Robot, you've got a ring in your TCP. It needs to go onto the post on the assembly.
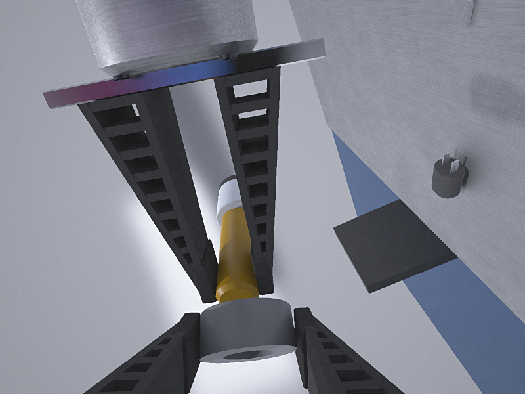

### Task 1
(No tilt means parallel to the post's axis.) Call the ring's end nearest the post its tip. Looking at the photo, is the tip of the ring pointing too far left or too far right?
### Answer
It's pointing too far left.
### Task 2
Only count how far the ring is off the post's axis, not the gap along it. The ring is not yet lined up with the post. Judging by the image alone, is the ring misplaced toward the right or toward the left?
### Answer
Toward the right
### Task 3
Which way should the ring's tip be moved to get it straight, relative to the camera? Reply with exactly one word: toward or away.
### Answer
away
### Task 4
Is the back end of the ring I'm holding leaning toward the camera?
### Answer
No.
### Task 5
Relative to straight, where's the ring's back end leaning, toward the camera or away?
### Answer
It's leaning away from the camera.
